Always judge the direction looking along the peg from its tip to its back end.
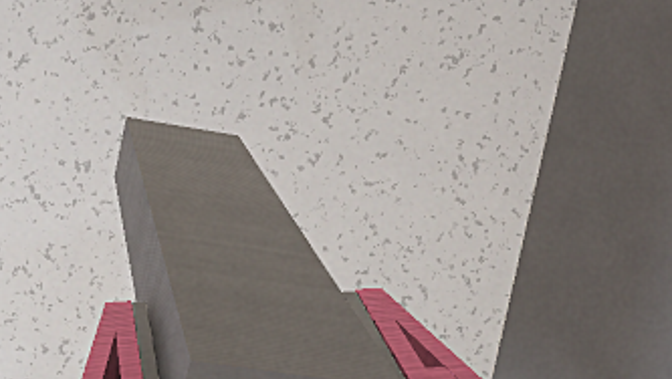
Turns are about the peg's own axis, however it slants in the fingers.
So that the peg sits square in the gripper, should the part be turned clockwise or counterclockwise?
clockwise
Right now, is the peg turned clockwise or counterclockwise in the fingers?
counterclockwise
